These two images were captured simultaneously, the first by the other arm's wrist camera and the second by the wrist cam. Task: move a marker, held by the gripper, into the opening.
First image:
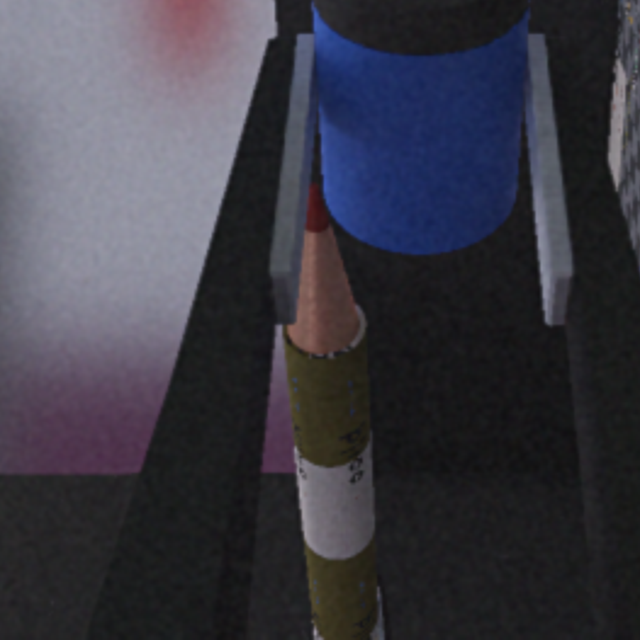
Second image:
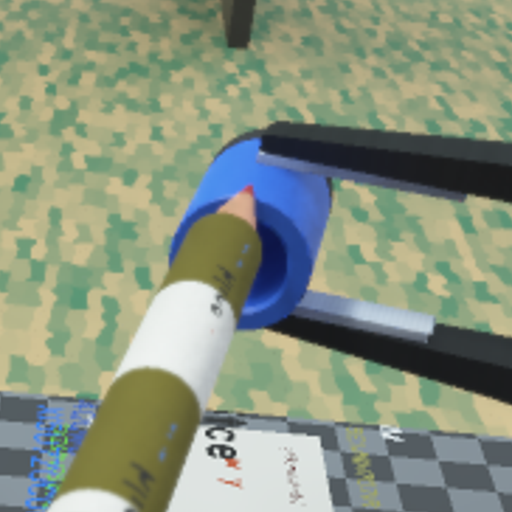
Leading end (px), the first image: [313, 185]
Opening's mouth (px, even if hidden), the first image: [420, 186]
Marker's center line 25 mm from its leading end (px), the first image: [322, 302]
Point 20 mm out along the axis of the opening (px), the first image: [419, 281]
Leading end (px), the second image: [250, 188]
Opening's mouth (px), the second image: [239, 265]
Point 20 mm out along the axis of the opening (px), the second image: [222, 308]
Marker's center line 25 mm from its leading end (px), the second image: [227, 238]
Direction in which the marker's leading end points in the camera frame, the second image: [0.26, -0.57, 0.78]
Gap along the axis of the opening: 0.0002 m
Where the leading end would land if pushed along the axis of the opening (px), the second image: [250, 187]
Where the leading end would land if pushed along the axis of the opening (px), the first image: [313, 185]

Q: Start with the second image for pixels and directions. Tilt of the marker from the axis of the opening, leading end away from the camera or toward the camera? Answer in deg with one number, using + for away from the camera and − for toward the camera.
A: 0

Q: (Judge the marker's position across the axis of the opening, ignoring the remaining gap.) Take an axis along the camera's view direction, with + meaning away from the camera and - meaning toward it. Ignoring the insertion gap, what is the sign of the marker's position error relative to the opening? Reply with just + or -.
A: -

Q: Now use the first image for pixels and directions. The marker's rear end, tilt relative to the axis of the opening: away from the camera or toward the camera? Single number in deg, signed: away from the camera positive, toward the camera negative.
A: 0
